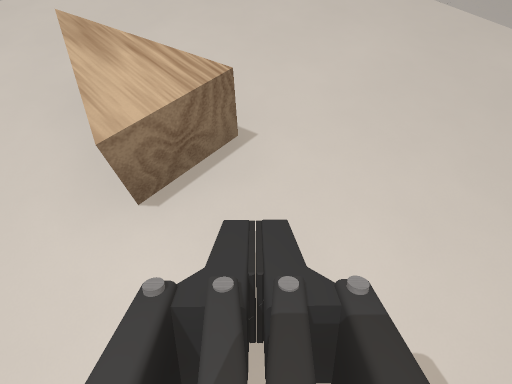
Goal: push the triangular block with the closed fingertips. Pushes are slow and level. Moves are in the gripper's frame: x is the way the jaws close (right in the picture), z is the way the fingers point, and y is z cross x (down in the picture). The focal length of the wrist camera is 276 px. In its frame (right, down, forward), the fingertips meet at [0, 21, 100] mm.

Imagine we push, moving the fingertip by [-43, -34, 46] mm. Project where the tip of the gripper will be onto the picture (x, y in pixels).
[165, 134]

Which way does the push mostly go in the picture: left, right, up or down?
up

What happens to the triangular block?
It slides along with almost no turn.

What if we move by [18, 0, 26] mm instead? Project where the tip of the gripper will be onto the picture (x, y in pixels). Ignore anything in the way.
[295, 217]

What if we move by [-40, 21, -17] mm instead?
[134, 332]
